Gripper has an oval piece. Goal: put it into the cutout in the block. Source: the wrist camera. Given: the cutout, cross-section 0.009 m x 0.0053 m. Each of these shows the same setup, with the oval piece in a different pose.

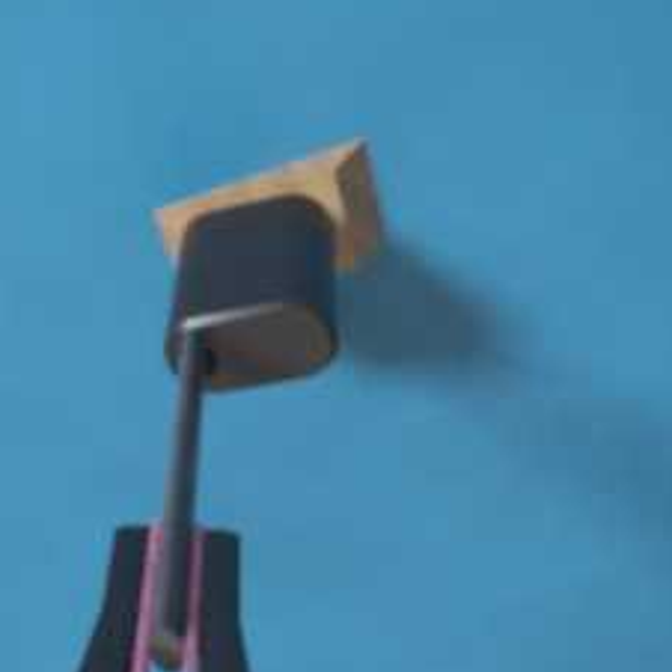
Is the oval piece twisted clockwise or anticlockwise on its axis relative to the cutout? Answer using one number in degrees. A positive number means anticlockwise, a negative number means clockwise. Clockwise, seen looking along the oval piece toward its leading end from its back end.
-6
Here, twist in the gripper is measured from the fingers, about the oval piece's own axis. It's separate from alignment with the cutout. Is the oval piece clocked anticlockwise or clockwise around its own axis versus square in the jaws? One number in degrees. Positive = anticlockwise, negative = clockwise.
13
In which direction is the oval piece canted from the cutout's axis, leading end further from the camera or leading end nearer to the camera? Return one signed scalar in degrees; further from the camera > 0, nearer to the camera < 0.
11
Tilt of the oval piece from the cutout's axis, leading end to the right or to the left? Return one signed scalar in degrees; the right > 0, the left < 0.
-1
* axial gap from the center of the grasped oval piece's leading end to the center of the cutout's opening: 2.5 mm

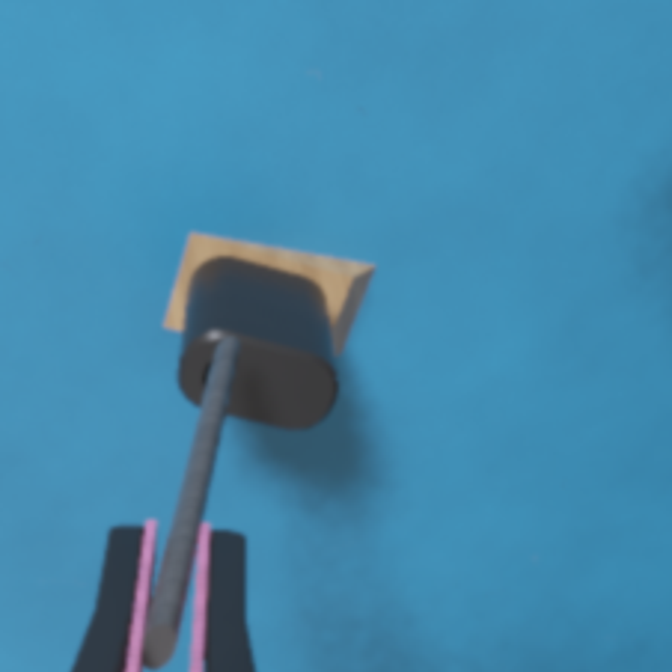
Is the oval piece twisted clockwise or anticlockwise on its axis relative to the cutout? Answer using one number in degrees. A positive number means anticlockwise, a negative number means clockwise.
-3
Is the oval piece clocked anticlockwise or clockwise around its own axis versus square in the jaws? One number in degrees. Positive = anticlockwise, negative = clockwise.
-16
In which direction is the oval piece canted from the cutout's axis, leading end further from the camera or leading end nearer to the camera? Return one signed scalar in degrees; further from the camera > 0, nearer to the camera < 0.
1
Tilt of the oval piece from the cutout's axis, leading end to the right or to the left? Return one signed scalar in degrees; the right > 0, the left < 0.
5
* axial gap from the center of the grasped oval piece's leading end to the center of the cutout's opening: 12.8 mm

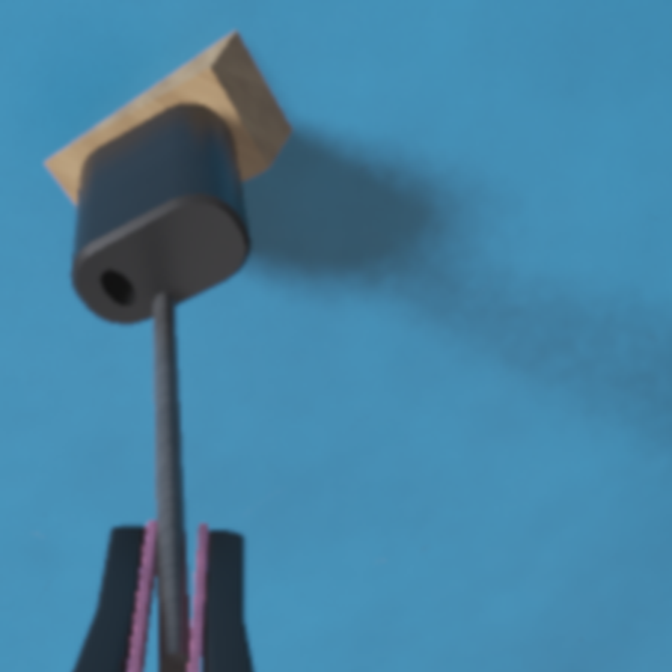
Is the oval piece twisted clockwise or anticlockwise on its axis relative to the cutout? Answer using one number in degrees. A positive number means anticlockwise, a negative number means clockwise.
-32
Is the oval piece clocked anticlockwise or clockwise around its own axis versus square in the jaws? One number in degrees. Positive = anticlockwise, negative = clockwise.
0
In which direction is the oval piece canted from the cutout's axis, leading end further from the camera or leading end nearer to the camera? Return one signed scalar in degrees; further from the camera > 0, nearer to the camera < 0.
0
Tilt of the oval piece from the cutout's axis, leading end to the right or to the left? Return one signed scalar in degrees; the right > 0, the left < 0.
0
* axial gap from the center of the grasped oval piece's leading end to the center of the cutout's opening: 1.6 mm

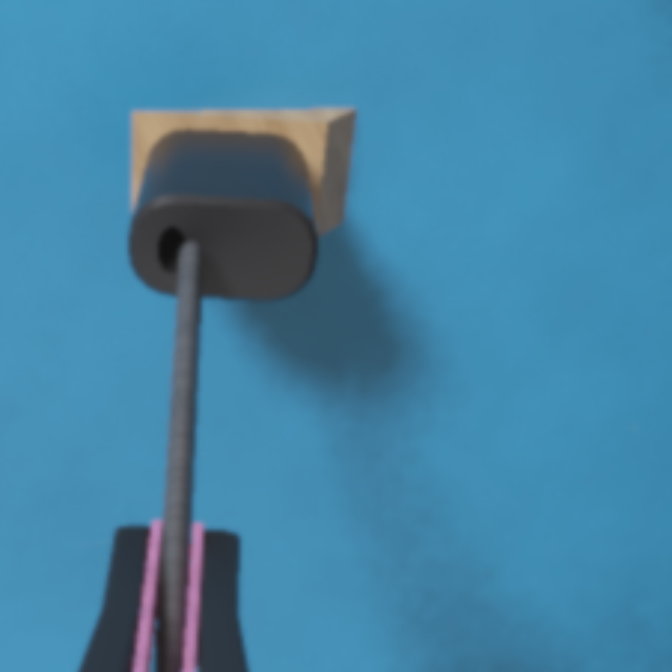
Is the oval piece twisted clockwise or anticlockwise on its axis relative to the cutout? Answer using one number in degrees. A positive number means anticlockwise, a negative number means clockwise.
0
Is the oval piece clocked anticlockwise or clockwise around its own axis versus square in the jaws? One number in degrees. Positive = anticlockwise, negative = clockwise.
0
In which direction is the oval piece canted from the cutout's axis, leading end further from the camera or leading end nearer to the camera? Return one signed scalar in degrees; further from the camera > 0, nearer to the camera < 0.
-21
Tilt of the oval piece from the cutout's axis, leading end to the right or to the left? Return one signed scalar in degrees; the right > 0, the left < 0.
-3
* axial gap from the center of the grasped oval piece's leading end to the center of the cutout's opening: 2.5 mm
